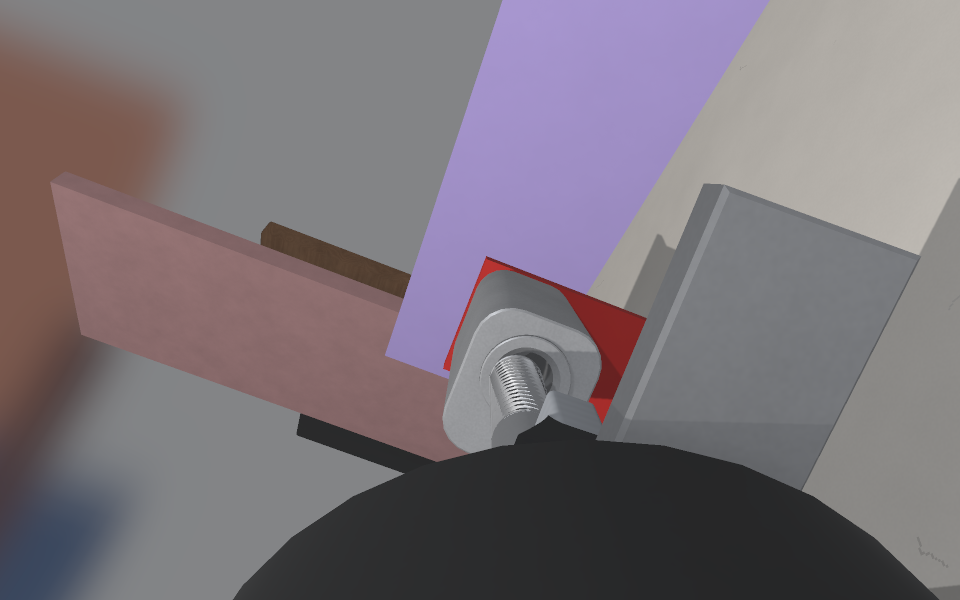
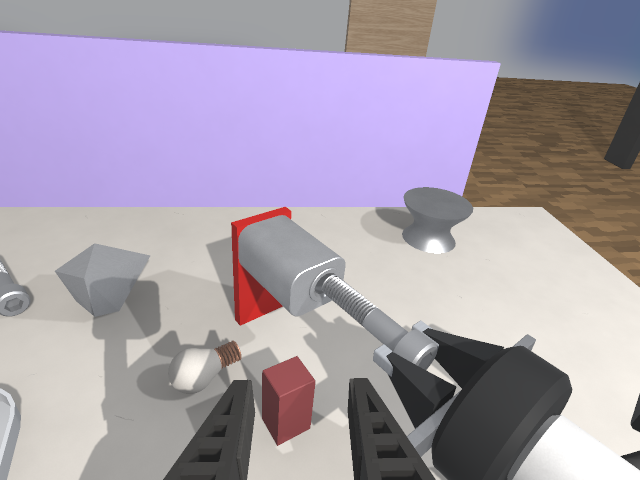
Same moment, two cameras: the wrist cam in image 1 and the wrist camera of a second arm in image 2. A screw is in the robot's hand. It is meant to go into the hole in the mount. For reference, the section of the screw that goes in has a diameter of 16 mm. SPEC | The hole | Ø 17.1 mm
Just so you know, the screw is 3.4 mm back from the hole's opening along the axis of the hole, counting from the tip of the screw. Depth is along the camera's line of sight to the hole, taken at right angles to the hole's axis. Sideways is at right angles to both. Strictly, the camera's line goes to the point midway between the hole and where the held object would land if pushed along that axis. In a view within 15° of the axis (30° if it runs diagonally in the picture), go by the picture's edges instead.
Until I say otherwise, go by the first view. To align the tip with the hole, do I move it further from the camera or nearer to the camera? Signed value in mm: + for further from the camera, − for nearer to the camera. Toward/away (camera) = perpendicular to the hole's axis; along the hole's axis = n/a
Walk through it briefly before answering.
The first view: tip at (515, 379), hole at (525, 380)
The second view: tip at (329, 283), hole at (325, 285)
Let g be the gap along the axis, d the offset away from the first view's camera, and s the offset to the right in the first view
s ≈ -2.9 mm
In the first view it looks -1.1 mm out along the axis: 0.35 g + 0.94 d + 0.02 s = -1.1
In the second view it looks 1.4 mm out along the axis: 0.82 g - 0.09 d + 0.56 s = 1.4
Solving: g = 3.4 mm, d = -2.4 mm
=> 2.4
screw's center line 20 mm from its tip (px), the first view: (519, 404)
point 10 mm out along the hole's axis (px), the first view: (528, 392)
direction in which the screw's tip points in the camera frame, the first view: [0.00, -0.21, 0.98]
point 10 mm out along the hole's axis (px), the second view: (334, 292)
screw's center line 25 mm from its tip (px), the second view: (353, 303)
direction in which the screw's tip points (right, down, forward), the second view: [-0.62, -0.46, 0.63]
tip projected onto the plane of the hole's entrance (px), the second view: (326, 281)
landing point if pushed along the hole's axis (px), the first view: (514, 375)
